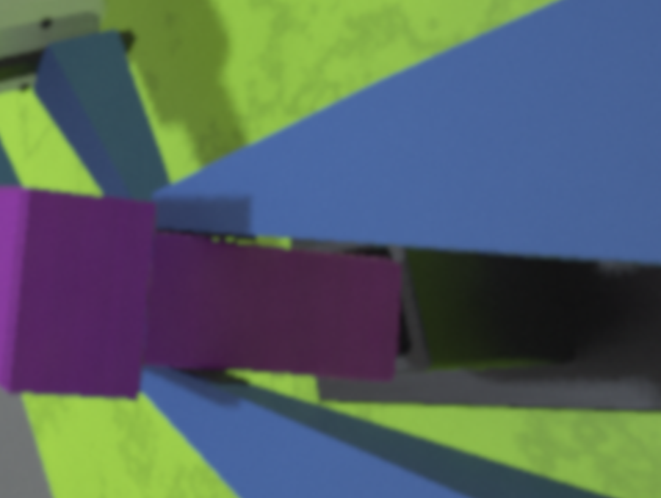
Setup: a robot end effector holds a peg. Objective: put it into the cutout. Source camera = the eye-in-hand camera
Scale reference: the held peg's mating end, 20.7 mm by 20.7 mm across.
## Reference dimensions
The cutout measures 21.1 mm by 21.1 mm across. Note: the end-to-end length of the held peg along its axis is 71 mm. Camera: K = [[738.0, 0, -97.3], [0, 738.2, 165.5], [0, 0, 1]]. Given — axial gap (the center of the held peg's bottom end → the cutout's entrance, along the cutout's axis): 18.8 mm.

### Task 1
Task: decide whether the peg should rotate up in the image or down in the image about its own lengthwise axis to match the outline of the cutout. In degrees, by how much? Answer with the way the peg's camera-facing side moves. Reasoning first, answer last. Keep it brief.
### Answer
Across its leading end, its midline runs from [343, 370] to [351, 255]
Matched to the cutout, that would run from [354, 372] to [340, 256]
So it's rolled about 14° down in the image
=> Up, 14°
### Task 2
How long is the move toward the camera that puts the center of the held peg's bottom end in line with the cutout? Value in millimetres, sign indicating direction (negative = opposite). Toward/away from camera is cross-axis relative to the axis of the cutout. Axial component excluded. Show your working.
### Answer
Leading end at [347, 313], cutout at [354, 303]
Gap along the axis ≈ 18.8 mm
Pushed straight in, it lands at [428, 311]
Its miss has a component of 72.7 px toward the camera
Scale that way ≈ 4.43 px/mm
Offset = 72.7 / 4.43 = 16.4 mm
=> -16.4
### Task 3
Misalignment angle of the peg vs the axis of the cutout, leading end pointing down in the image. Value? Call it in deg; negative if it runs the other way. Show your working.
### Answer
Leading end at [347, 313]
50 mm back along its center line: [99, 289]
If it were straight, that would be at [100, 319]
The difference has a component of 30.1 px up in the image
At about 6.18 px/mm, that's 30.1 / 6.18 = 4.9 mm
Its rear end leans asin(4.9 / 50) = 6° that way, so its leading end points down in the image
=> 6
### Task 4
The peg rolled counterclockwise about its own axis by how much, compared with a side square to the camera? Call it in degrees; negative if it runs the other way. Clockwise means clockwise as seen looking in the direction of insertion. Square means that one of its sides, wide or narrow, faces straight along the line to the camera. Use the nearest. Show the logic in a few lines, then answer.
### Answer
Across its leading end, its midline runs from [343, 370] to [351, 255]
Square to the camera, that would run from [346, 371] to [348, 255]
So it's rolled about 4° clockwise
=> -4
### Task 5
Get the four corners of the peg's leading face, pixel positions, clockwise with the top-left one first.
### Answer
[307, 251], [402, 260], [394, 384], [299, 358]
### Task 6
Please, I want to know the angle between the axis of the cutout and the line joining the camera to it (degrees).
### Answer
44°
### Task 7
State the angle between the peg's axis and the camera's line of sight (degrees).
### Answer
45°
